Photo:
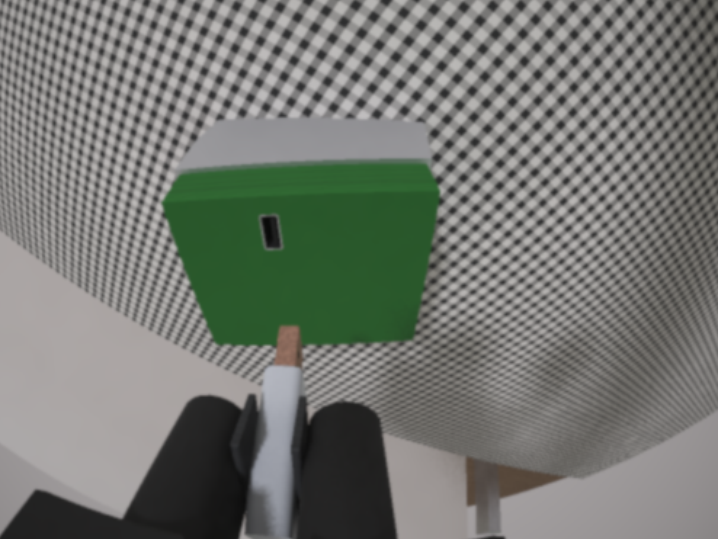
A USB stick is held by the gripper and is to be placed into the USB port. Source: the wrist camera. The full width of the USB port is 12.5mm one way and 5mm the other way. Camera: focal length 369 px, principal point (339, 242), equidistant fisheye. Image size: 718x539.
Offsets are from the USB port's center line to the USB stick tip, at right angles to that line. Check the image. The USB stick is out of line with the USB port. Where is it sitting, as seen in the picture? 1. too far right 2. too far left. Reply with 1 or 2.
1
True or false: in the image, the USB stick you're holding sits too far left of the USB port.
False
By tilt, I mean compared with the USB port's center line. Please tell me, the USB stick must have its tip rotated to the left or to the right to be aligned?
To the left.
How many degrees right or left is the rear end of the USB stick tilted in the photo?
2° left.
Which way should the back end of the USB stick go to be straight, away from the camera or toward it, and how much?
Away from the camera, 2 degrees.
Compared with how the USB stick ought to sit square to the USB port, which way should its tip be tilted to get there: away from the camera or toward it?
Toward it
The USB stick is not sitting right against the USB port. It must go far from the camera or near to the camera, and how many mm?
Near to the camera, by 1.8 mm.
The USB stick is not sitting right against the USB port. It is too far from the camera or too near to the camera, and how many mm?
Too far from the camera, by 1.8 mm.
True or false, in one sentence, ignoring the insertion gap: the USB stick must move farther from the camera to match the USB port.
False, it must not move farther from the camera.
